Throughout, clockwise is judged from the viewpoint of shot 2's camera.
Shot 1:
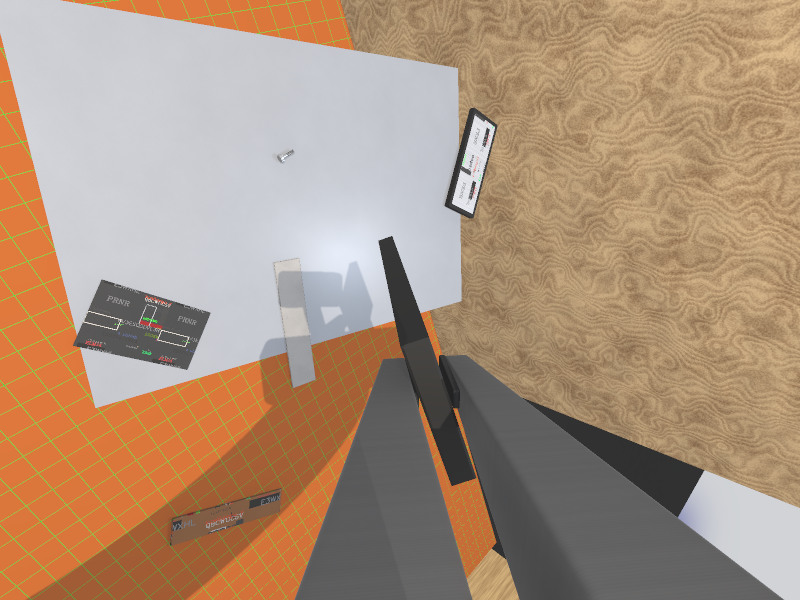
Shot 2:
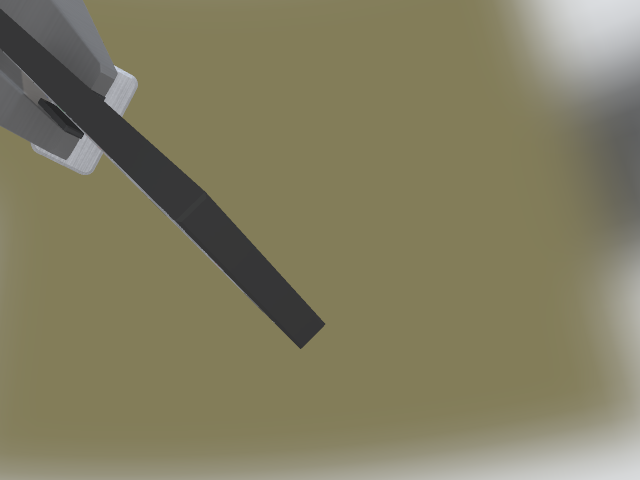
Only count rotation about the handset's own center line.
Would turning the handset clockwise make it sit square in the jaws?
No
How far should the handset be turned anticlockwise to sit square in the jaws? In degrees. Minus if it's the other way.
17.5
